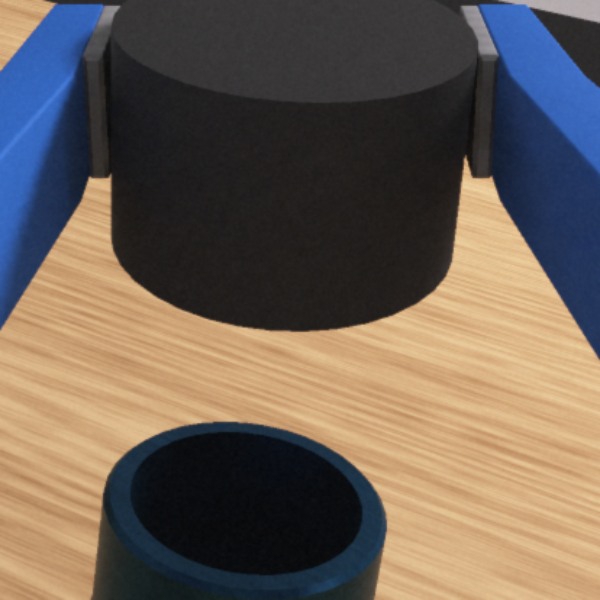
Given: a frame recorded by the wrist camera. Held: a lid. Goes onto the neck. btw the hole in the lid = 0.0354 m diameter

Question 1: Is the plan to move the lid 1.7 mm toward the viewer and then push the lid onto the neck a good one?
No. Tilt the lid's top 4° to the right and 6° away from the viewer, pivoting on its leading end. Then make that move, and guide it straight on.
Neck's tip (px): (247, 497)
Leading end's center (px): (282, 235)
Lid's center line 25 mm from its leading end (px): (295, 30)
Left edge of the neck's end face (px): (112, 477)
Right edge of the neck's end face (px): (382, 517)
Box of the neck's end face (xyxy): [110, 421, 381, 589]
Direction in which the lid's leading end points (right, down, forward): [-0.06, 0.92, 0.39]
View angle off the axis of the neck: 55°
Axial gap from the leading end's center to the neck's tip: 33.7 mm
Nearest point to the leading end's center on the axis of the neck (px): (283, 242)
